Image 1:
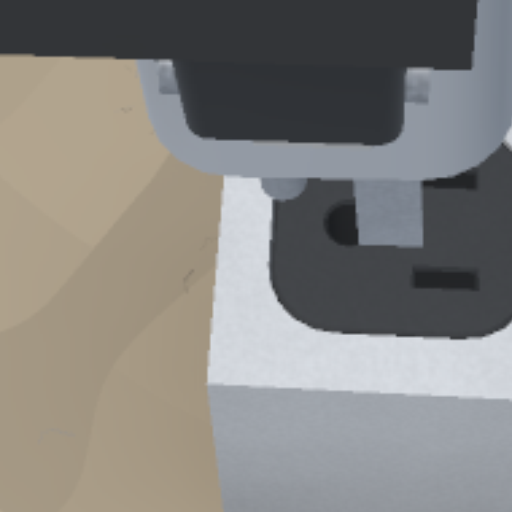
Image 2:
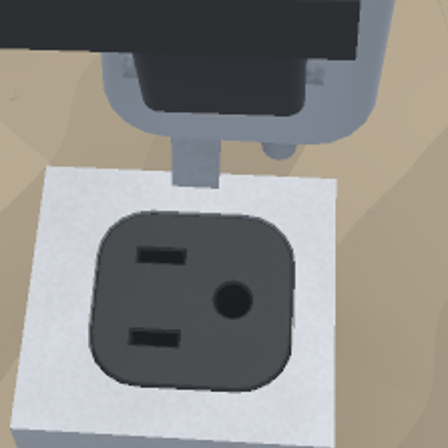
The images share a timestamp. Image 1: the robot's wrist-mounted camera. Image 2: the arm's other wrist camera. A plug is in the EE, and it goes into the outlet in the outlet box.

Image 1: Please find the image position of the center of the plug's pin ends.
(341, 183)

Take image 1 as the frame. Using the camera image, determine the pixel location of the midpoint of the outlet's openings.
(400, 225)

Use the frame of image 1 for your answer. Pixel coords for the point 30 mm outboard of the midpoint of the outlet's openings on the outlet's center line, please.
(405, 86)

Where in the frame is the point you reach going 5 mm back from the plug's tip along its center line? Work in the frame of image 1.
(339, 158)

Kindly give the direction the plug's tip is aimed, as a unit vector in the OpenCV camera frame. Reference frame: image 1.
[0.09, 0.63, 0.77]

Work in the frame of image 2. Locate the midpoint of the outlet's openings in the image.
(192, 297)

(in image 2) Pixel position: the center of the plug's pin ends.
(235, 143)

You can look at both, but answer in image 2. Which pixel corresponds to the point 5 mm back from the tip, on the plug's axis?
(236, 125)

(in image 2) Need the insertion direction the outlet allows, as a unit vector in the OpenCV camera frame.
[0.05, 0.63, 0.77]

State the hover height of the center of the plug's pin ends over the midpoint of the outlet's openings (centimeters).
2.78

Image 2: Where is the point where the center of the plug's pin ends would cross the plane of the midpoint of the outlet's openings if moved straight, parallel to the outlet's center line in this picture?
(238, 234)

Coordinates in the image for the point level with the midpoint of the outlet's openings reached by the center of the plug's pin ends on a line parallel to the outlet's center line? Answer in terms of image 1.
(342, 305)

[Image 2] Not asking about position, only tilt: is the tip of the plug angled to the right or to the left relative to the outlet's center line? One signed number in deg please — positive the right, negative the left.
-2

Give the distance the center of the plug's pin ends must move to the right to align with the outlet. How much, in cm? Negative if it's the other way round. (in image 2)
-0.73

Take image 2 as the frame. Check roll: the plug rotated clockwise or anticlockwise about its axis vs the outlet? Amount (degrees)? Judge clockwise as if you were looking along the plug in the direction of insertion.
0 deg

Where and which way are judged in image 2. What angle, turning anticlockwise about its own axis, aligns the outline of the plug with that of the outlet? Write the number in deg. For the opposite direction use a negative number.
0

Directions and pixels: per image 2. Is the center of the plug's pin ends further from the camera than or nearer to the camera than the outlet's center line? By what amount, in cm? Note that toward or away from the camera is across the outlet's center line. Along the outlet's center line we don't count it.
0.95 cm further

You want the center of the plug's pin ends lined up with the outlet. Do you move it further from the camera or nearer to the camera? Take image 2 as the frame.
Nearer
